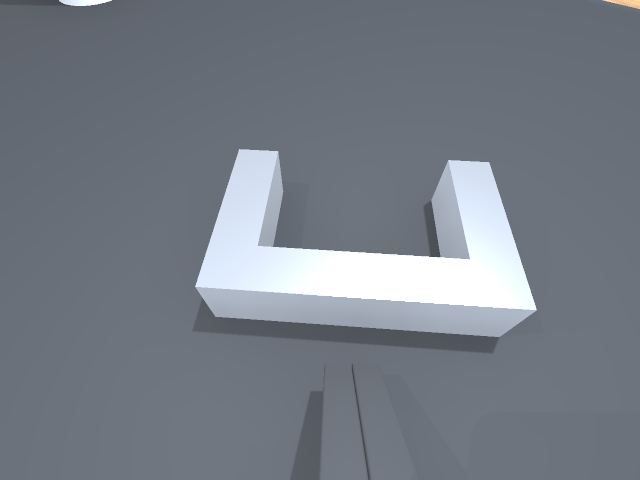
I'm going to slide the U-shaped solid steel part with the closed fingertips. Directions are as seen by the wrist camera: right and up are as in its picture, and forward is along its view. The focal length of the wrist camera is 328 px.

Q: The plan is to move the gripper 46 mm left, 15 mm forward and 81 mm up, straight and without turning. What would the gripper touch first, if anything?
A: The U-shaped solid steel part

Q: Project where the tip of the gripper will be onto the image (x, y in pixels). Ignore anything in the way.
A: (219, 151)

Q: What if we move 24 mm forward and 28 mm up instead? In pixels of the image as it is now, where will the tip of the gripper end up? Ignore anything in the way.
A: (344, 293)

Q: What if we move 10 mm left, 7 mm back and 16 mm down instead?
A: (319, 457)
